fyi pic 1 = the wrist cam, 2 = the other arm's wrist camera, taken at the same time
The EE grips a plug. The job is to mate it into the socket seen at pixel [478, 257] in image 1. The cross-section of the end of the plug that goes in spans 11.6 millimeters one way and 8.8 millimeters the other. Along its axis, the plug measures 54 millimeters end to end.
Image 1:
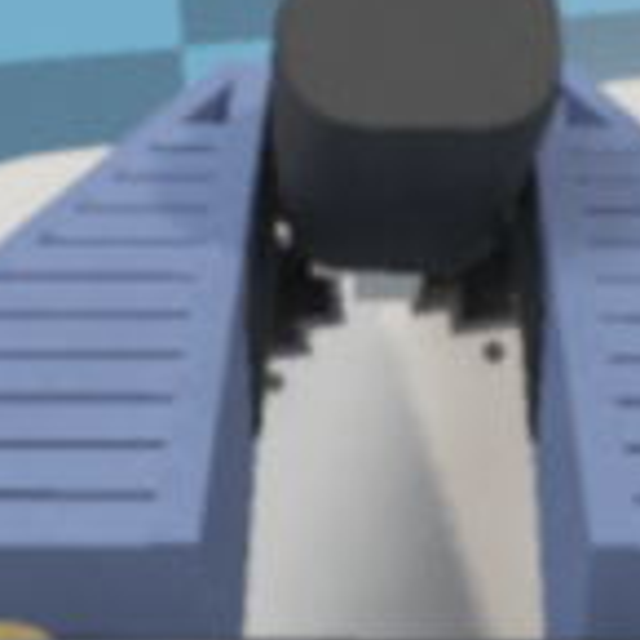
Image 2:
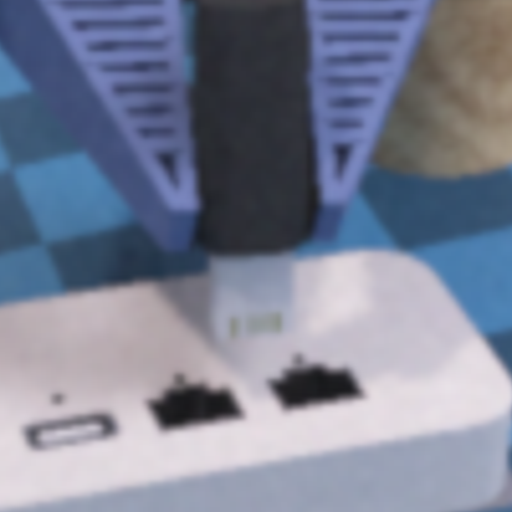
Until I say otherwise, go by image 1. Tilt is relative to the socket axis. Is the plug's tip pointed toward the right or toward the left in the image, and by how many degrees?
Toward the left, 2°
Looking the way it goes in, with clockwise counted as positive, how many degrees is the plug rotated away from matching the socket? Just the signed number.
+8
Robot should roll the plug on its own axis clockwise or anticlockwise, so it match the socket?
anticlockwise
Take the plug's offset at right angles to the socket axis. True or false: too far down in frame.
True
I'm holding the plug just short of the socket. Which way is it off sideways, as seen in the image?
Left.
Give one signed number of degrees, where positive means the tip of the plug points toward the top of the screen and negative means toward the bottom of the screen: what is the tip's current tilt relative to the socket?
3
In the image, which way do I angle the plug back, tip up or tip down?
Tip down
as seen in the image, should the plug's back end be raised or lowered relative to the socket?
it should be raised.
